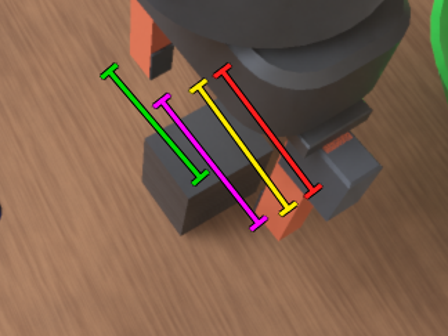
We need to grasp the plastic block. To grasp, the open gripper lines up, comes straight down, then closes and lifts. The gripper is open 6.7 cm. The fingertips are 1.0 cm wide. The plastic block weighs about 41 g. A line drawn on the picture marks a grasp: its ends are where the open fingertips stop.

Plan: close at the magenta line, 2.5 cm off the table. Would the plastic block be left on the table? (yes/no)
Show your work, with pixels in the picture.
Open fingertips: (161, 100) and (258, 223)
Way in: clear.
The fingers overlap it by 1.2 cm from their tips.
Width at the pads: 3.0 cm
Once gripped, the pads press on it head-on.
Weight: about 41 g
Center of mass: (203, 166), 0.1 cm horizontally from the middle of where it's gripped
The pads can hold that.
Answer: no
